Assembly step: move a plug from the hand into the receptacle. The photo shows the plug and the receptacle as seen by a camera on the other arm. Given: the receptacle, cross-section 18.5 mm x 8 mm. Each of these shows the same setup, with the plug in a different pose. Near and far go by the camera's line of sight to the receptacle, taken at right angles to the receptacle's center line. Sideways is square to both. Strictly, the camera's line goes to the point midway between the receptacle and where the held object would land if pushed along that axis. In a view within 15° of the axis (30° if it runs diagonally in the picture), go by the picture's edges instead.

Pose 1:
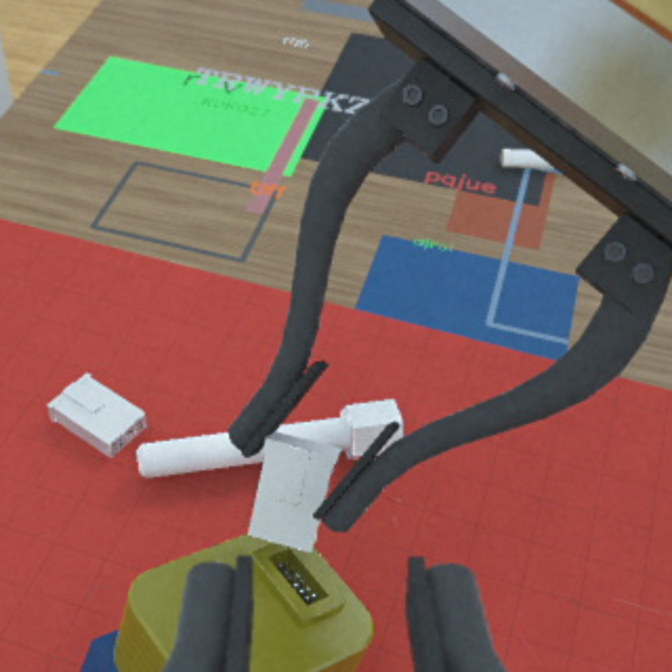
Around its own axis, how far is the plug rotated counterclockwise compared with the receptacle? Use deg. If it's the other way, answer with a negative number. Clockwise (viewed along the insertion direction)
36.9

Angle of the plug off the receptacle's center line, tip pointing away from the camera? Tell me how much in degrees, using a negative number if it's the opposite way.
-20.5

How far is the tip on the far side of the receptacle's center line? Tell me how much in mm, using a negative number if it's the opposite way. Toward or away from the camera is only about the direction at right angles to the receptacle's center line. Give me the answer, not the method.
6.2

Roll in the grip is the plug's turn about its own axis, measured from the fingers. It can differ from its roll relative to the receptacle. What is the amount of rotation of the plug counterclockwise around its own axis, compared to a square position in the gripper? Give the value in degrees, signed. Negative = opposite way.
10.7
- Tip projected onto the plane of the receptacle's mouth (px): x=277, y=550
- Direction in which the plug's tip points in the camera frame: [-0.21, 0.93, 0.30]

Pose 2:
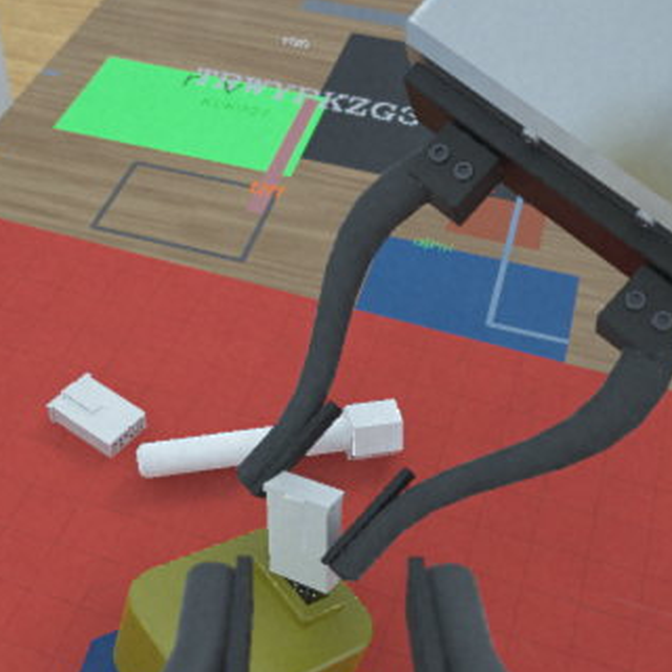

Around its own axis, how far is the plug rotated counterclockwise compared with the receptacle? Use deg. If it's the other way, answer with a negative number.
18.3

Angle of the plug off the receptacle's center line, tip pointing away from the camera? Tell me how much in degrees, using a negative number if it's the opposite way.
-3.6

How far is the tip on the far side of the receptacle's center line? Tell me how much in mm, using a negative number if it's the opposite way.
-1.5

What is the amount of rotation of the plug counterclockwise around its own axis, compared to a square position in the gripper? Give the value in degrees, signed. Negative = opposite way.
7.1
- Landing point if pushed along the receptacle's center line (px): x=302, y=582
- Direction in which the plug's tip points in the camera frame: [0.03, 0.85, 0.52]

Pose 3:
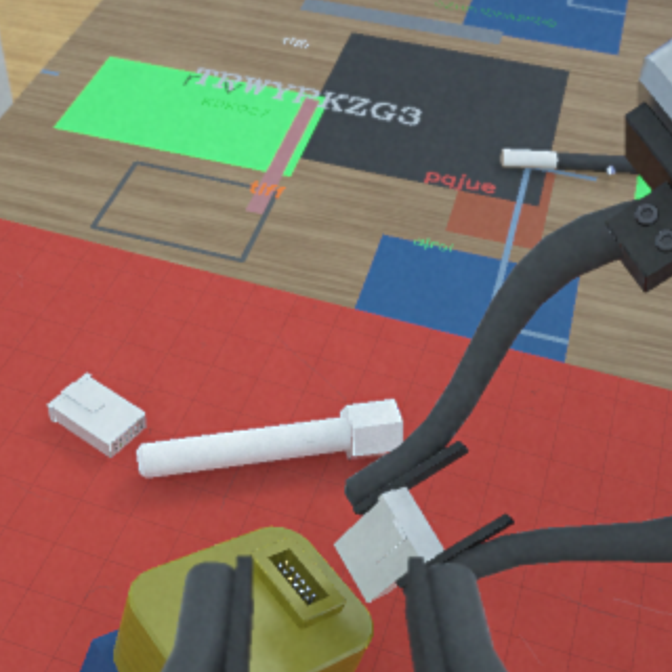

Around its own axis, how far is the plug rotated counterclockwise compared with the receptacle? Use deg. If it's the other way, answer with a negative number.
0.0

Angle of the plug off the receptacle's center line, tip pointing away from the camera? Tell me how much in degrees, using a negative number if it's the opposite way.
11.2

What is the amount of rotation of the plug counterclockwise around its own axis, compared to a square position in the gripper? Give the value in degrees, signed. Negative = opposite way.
0.0
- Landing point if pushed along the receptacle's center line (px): x=349, y=590
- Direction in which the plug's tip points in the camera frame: [-0.39, 0.50, 0.77]

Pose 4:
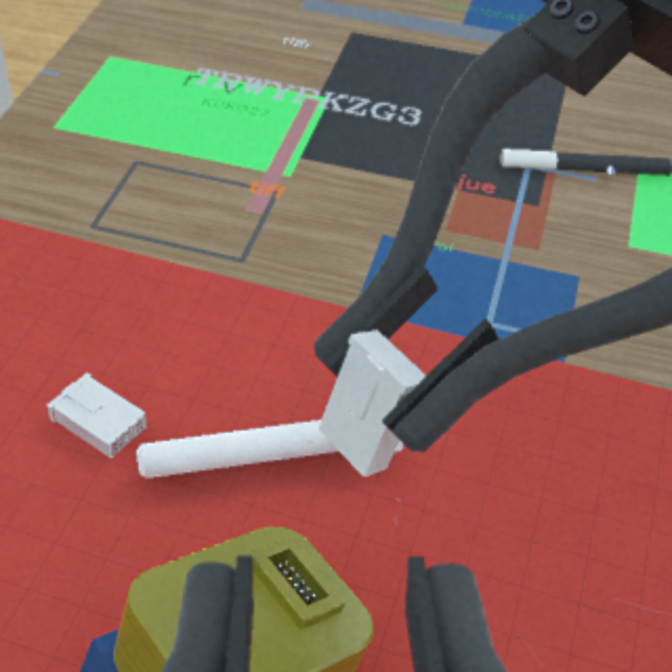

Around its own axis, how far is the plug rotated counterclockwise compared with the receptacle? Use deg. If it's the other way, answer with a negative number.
0.0

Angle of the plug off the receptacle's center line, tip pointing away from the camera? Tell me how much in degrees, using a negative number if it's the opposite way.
0.0

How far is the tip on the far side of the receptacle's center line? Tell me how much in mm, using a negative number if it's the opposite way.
0.0

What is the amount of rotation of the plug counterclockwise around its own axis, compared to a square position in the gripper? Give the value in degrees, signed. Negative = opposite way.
0.0
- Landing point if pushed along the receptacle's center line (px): x=298, y=576
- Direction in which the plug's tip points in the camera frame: [-0.25, 0.74, 0.63]
